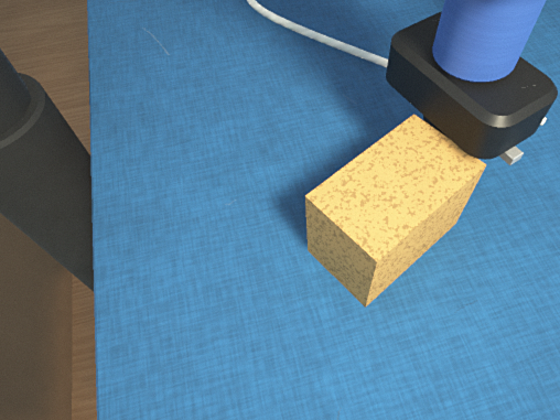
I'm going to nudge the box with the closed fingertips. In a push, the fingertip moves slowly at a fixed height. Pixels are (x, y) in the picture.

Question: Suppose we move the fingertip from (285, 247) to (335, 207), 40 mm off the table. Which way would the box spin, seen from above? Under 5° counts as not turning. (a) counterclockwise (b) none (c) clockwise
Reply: c
